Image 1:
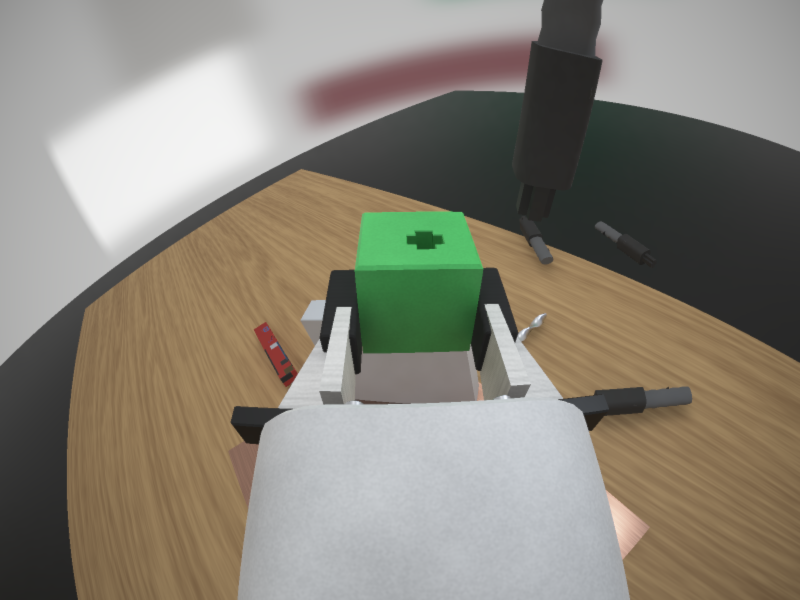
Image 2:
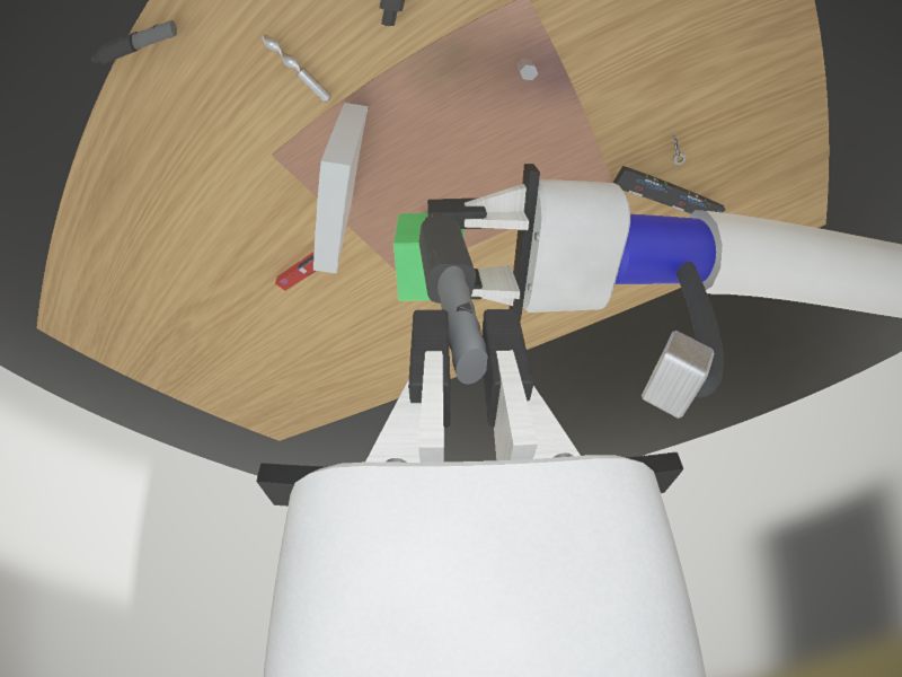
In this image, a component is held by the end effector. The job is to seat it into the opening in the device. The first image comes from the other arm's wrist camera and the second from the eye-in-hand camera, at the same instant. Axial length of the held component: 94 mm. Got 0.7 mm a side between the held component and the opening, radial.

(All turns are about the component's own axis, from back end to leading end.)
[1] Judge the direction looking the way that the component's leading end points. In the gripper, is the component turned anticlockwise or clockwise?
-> clockwise
